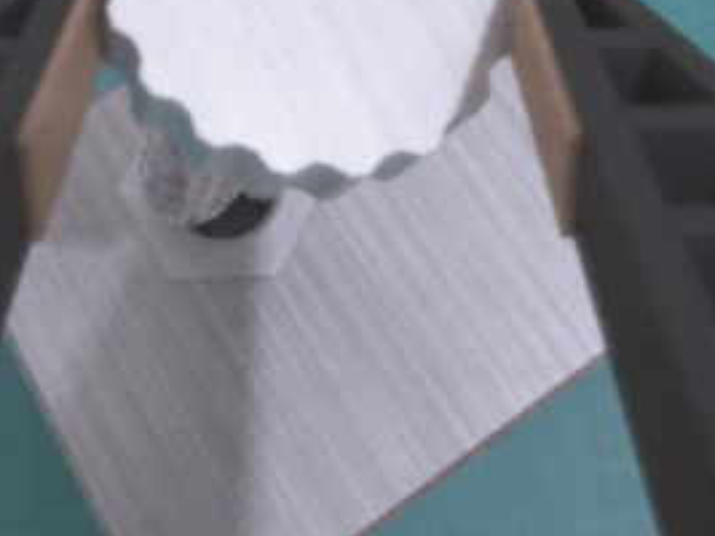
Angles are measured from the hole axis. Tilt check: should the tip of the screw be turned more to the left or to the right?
right
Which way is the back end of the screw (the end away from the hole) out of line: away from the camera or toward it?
Toward it
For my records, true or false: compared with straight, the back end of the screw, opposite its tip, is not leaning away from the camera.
True
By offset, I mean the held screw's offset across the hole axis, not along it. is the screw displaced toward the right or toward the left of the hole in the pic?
toward the left
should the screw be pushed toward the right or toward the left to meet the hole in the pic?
toward the right
